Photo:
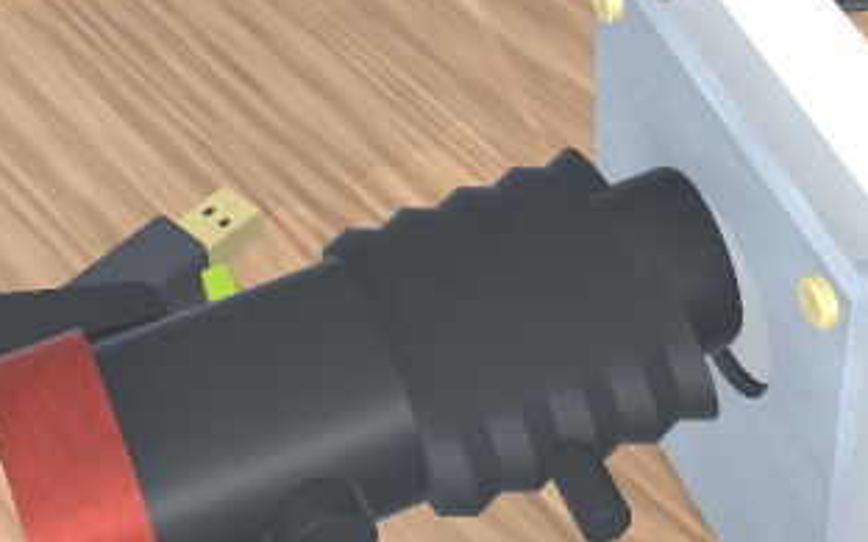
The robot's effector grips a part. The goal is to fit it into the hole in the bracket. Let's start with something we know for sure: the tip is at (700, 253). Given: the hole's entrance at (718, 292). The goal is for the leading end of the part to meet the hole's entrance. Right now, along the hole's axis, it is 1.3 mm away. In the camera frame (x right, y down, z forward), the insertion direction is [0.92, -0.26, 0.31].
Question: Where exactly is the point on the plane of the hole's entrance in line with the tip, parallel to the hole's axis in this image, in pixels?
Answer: (710, 249)
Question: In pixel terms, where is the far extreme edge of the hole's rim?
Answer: (687, 302)
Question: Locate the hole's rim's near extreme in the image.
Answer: (750, 281)
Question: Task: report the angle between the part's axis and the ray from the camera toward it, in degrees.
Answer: 73°
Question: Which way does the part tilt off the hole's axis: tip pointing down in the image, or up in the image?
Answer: up
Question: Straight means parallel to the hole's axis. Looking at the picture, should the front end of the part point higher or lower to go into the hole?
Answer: lower
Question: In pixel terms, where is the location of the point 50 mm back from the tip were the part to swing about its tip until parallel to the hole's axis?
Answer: (320, 386)
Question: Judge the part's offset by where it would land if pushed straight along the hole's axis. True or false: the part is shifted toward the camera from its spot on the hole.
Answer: True
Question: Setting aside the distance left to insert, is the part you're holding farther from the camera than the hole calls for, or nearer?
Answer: Nearer
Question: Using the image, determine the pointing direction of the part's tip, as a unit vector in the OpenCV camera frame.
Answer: [0.91, -0.30, 0.28]
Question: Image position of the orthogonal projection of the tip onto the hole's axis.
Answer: (708, 295)
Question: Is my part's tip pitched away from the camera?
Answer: No.
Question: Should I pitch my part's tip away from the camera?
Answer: Yes.
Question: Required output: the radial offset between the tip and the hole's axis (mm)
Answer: 5.8 mm
